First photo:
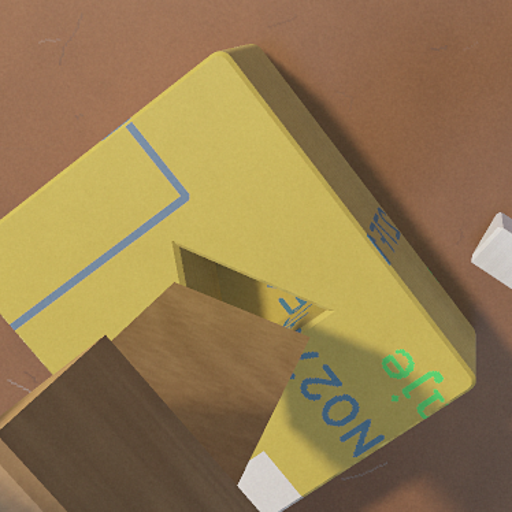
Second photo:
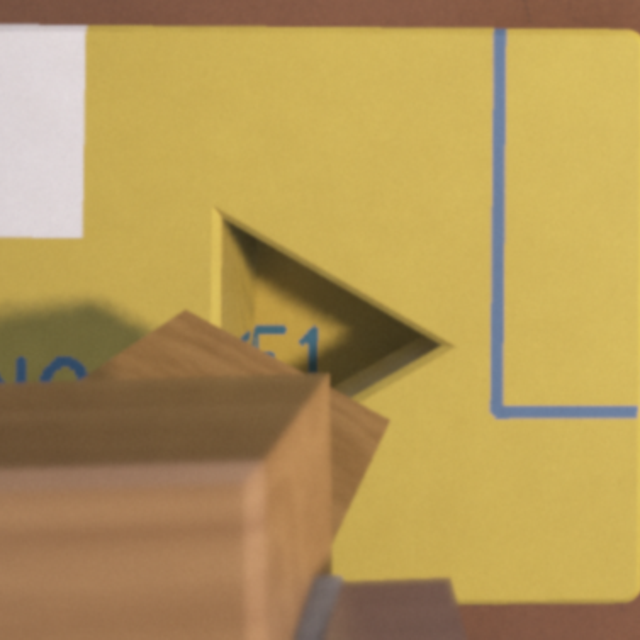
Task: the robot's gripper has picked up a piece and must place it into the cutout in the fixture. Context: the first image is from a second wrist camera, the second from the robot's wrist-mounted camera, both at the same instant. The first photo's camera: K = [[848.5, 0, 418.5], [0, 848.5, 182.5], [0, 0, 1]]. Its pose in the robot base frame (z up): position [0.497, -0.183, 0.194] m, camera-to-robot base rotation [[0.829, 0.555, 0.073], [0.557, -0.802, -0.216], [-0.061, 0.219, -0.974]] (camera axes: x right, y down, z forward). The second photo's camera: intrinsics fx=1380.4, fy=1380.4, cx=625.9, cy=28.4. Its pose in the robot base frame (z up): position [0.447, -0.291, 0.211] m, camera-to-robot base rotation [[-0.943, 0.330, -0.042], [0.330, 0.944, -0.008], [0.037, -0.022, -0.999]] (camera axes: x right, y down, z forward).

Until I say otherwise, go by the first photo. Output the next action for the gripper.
Move the piece 4.2 mm to the left and 2.7 mm toward the bottom of the picture. Then slide it straight in.
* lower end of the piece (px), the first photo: (228, 345)
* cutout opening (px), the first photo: (235, 319)
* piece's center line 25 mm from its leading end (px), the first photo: (184, 407)
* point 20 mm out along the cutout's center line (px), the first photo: (207, 358)
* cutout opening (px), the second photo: (292, 347)
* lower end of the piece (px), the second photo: (255, 424)
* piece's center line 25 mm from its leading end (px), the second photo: (199, 490)
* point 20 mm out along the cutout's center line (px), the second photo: (258, 382)
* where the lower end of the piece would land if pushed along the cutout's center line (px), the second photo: (289, 384)
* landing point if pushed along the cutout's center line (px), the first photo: (254, 308)
